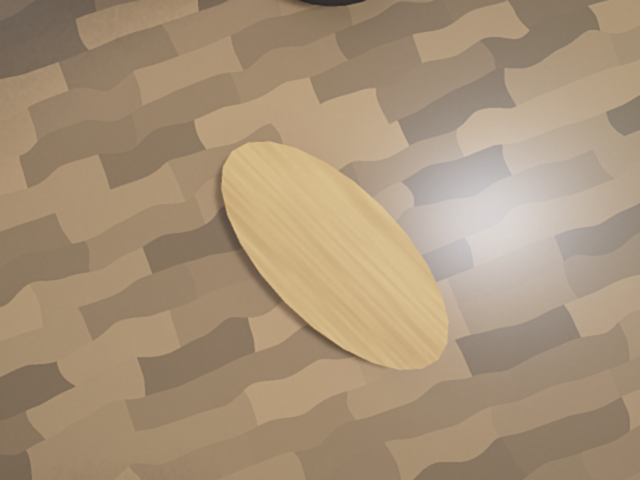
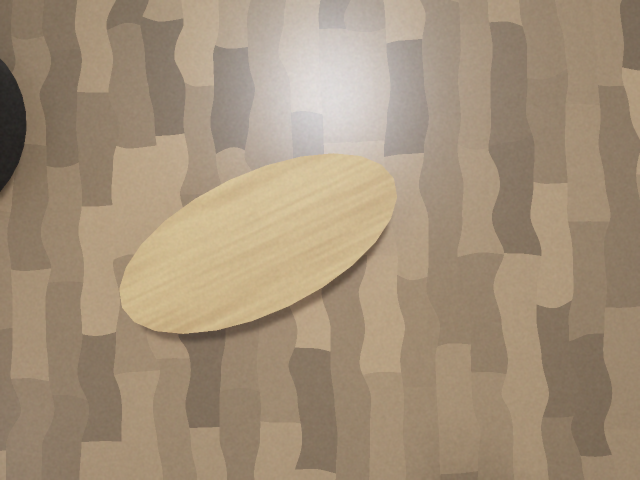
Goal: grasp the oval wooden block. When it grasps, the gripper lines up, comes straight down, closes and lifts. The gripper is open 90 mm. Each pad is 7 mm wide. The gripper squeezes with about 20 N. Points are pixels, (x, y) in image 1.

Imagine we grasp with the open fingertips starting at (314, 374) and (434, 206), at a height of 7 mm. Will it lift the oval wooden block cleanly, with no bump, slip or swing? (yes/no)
yes
